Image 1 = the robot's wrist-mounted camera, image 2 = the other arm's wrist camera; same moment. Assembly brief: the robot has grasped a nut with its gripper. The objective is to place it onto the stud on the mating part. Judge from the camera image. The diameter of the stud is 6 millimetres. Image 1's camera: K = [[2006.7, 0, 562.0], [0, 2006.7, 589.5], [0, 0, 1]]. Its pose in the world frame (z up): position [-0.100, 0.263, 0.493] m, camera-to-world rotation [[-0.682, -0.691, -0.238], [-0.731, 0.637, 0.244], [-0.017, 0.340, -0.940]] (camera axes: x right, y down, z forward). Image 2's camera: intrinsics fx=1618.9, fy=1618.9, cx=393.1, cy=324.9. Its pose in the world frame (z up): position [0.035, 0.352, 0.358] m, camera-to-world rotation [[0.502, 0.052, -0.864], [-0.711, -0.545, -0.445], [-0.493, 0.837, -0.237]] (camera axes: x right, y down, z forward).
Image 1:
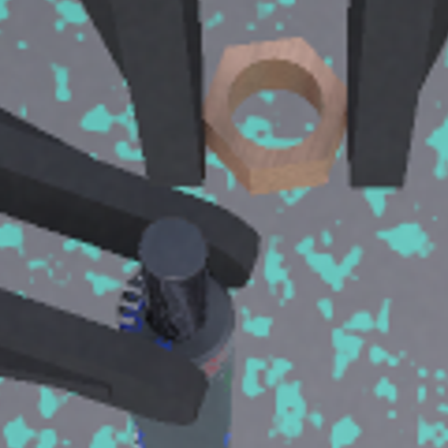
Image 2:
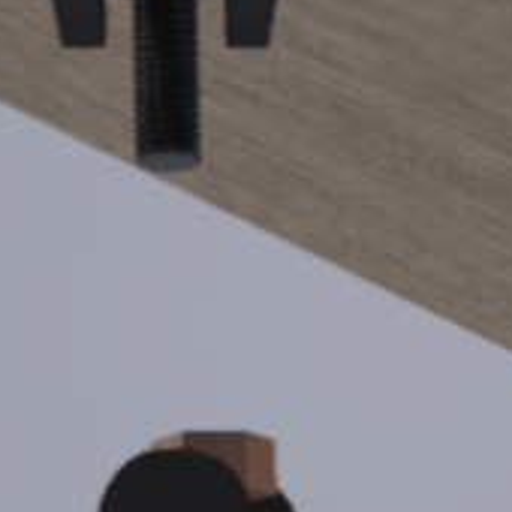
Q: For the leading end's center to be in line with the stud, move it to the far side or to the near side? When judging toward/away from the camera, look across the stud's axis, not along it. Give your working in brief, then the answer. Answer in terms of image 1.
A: Image 1: leading end at (276, 131), stud at (173, 247)
Image 2: leading end at (213, 439), stud at (168, 163)
Let g be the gap along the axis, d the offset away from image 1's camera, and s the offset to the right in image 1
s ≈ 8.0 mm
In image 1 it looks 8.4 mm out along the axis: 0.35 g + 0.94 d - 0.06 s = 8.4
In image 2 it looks 24.5 mm out along the axis: 0.96 g - 0.09 d + 0.28 s = 24.5
Solving: g = 23.3 mm, d = 0.8 mm
Answer: near side
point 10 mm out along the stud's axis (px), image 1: (171, 204)
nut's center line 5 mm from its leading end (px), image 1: (276, 103)
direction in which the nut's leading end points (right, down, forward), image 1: [-0.13, 0.19, 0.97]
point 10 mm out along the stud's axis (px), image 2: (171, 275)
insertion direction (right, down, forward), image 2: [-0.05, -0.98, 0.20]
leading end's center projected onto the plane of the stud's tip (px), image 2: (206, 186)
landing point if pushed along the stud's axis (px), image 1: (267, 242)
